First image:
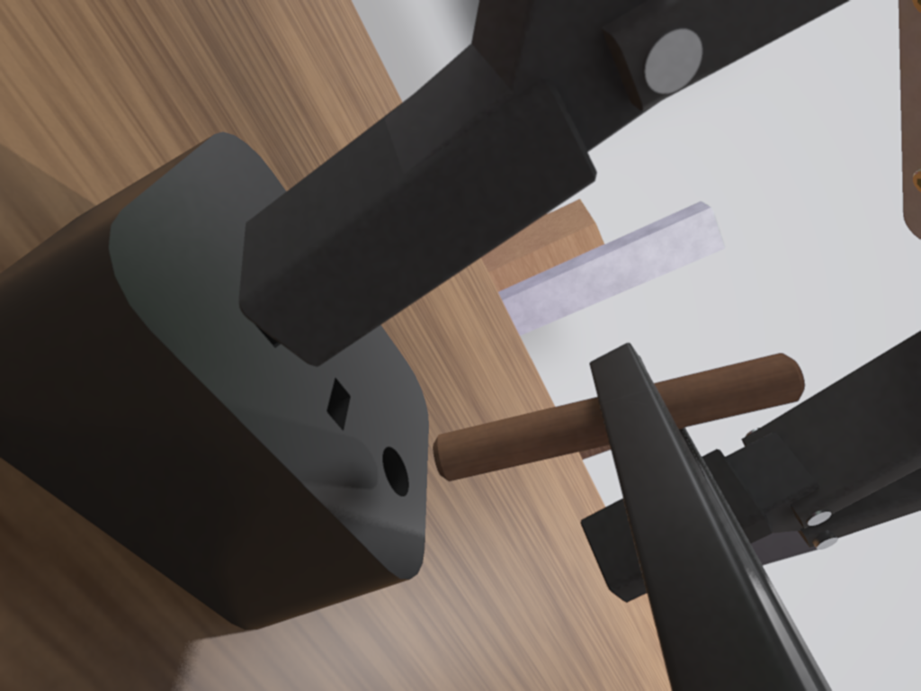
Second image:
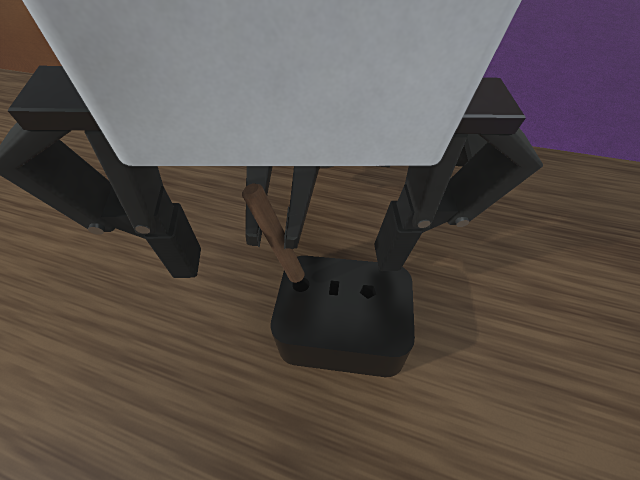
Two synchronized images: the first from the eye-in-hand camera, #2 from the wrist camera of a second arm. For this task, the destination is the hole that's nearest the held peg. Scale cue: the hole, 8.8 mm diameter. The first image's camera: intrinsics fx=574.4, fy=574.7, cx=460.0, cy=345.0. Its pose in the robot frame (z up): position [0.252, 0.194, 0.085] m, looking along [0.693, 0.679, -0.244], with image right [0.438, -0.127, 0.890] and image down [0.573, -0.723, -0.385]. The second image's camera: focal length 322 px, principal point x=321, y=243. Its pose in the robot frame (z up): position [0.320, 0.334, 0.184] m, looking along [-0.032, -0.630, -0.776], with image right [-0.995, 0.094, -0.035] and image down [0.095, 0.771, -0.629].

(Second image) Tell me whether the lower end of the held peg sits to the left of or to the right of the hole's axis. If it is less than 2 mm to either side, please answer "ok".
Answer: ok
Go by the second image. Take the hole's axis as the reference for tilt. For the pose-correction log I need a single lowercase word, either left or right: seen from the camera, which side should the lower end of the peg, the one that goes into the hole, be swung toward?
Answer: left
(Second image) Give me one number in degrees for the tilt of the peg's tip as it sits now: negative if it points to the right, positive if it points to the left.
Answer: -11°
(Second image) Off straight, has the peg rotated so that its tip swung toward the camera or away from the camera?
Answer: Toward the camera
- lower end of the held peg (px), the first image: x=437, y=459
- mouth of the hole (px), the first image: x=396, y=471
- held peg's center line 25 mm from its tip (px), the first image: x=585, y=424
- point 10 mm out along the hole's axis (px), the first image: x=448, y=451
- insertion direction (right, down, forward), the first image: [-0.89, 0.39, 0.24]
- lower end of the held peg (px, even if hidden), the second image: x=297, y=276
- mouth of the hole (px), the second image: x=300, y=284
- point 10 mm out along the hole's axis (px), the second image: x=299, y=273
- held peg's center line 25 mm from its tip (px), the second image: x=280, y=245
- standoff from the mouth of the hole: 7.4 mm
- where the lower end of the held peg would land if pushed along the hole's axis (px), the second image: x=298, y=284
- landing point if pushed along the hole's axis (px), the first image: x=399, y=474
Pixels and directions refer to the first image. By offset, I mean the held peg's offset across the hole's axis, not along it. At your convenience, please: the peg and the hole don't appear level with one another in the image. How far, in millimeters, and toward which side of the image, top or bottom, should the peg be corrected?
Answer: Toward the top, 0.6 mm
